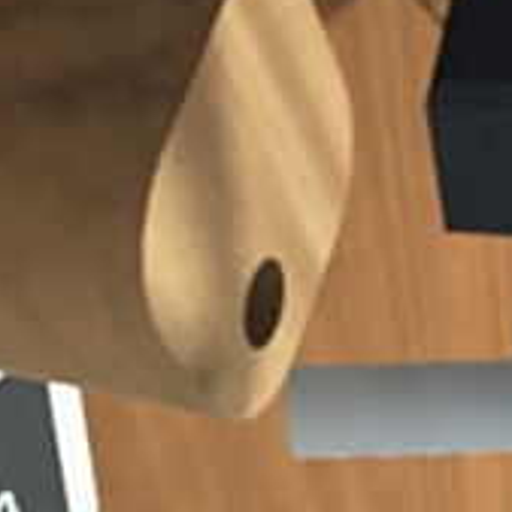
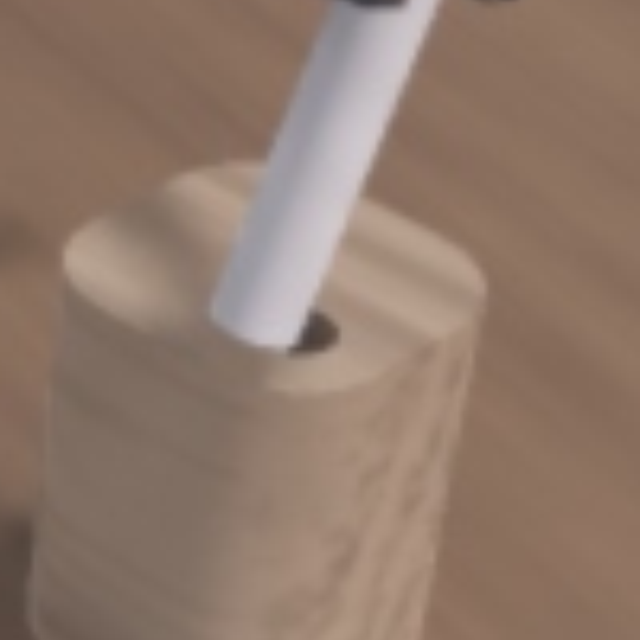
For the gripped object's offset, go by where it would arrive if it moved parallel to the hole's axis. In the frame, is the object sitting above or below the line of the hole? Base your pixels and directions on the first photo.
Below
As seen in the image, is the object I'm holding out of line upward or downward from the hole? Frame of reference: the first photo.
downward
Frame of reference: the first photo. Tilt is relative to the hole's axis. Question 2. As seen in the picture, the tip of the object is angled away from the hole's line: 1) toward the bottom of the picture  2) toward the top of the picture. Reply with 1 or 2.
1
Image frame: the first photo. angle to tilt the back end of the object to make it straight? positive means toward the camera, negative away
+10°
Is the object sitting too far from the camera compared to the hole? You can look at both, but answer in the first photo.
No
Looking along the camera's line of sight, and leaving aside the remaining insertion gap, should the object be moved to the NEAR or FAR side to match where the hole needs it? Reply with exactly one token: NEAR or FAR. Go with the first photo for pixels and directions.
FAR
